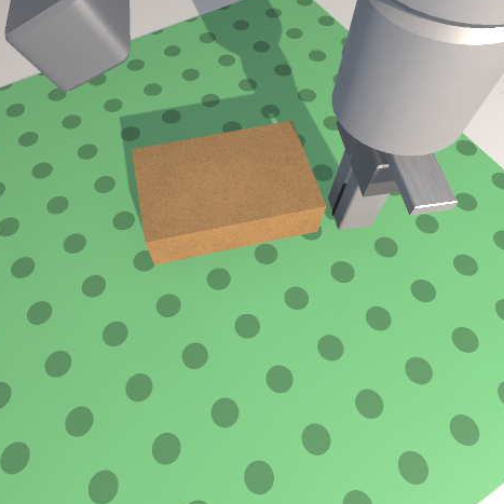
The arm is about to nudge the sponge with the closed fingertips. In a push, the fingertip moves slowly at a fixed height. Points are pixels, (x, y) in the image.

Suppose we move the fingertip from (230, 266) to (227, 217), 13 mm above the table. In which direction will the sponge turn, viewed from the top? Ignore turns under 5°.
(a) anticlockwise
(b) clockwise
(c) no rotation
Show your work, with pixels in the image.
In the image, it goes mostly up.
The center of mass is at (225, 190).
The push's line passes through the center of mass.
Pushing up, through the center of mass, slides it with almost no turn.
Answer: c
